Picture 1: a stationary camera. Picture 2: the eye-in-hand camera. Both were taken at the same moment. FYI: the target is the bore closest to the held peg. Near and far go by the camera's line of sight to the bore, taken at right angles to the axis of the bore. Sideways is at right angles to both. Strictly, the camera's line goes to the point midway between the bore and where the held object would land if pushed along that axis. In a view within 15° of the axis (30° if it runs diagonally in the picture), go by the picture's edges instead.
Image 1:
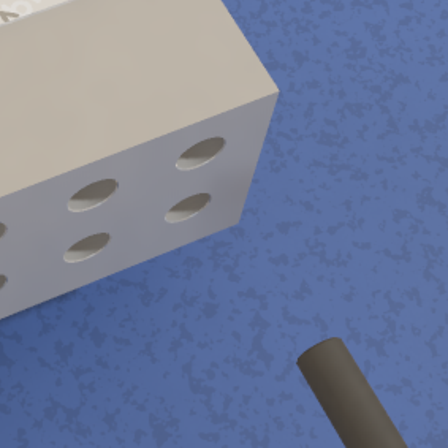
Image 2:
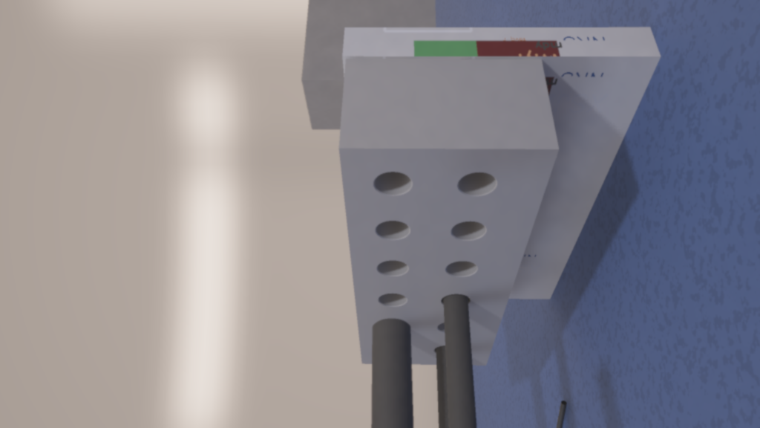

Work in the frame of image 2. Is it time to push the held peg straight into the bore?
Yes. It's lined up and straight, so slide it straight in.
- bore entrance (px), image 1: [201, 153]
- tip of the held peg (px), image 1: [317, 349]
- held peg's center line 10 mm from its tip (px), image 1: [355, 411]
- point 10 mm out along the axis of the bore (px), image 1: [231, 205]
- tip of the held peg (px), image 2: [391, 326]
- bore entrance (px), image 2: [392, 184]
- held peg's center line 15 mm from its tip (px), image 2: [392, 401]
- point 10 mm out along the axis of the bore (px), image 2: [392, 220]
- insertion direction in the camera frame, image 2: [0.02, -0.82, 0.57]
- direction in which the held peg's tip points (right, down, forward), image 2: [0.00, -0.81, 0.59]
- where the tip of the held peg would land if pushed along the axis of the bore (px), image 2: [392, 183]
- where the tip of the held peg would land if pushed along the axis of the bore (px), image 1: [202, 153]
